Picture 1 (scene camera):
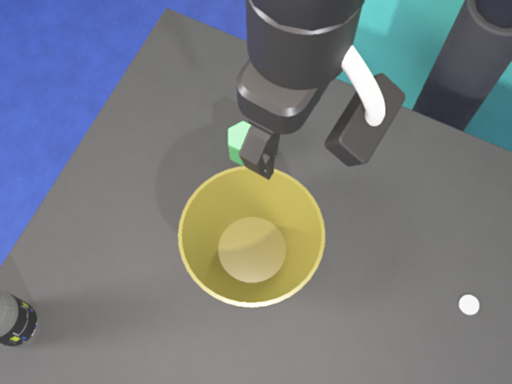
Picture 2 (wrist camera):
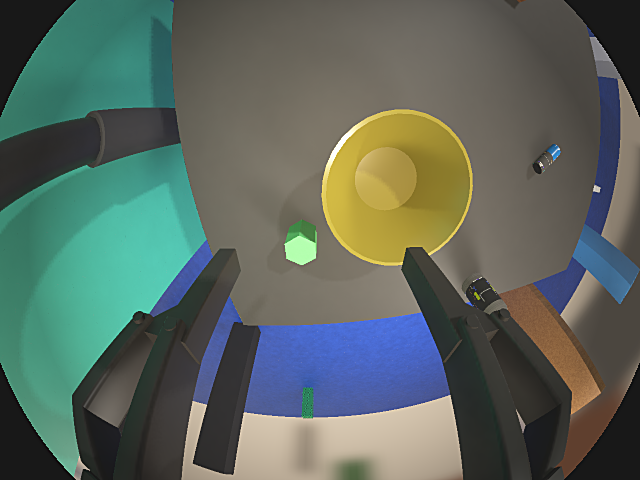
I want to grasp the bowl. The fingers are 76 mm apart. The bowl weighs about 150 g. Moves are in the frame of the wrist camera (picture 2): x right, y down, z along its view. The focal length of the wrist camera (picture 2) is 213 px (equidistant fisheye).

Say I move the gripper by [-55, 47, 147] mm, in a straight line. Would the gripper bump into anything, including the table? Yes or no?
No

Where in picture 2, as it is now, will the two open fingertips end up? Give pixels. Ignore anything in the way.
[242, 287] and [305, 288]

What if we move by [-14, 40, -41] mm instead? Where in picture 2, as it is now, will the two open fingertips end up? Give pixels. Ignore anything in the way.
[174, 378] and [396, 395]

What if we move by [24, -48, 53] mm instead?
[300, 184] and [404, 186]

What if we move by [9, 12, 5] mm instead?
[261, 284] and [415, 282]

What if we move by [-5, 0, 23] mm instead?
[245, 256] and [380, 255]

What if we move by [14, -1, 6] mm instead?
[269, 258] and [423, 256]

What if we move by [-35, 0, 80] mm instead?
[235, 251] and [324, 250]

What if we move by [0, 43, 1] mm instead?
[245, 344] and [396, 343]

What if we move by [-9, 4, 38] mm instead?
[247, 260] and [367, 260]
